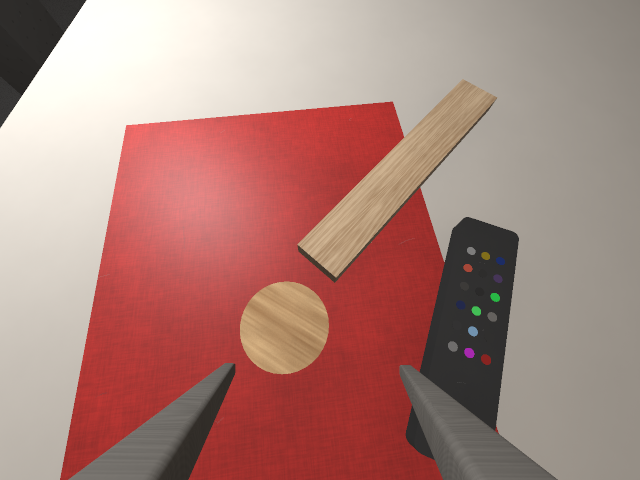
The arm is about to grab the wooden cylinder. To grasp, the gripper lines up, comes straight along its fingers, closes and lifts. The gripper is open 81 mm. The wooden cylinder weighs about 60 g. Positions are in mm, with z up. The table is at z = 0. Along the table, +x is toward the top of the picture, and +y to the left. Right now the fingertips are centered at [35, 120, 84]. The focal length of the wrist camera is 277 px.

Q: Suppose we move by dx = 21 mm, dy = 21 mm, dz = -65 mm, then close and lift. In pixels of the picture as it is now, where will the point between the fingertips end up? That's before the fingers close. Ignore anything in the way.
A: [288, 334]

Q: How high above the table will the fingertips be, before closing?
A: 20 mm

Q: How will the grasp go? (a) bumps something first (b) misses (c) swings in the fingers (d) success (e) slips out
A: d

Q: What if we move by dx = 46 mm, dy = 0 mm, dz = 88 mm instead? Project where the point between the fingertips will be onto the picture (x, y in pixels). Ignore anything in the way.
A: [318, 191]

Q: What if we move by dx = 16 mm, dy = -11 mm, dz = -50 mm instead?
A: [334, 339]
